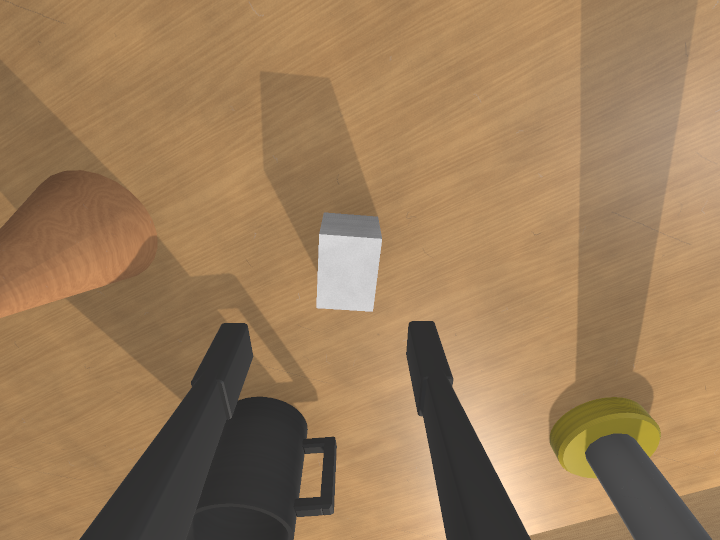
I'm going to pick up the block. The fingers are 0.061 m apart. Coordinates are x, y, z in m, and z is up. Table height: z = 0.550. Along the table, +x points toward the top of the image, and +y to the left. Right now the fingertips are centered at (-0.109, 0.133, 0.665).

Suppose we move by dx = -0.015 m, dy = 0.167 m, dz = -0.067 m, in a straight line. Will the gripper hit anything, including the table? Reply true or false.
true

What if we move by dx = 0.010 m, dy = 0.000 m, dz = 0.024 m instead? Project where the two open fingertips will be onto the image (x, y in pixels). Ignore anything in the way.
(227, 365) and (418, 362)

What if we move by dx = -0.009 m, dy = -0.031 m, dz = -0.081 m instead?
(338, 265) and (439, 264)

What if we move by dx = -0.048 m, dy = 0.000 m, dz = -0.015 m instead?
(272, 398) and (396, 396)

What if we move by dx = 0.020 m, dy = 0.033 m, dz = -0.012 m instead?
(168, 280) and (323, 279)

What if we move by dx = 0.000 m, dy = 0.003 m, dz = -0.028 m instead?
(258, 301) and (392, 300)

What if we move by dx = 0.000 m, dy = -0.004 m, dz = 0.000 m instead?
(260, 340) and (416, 338)
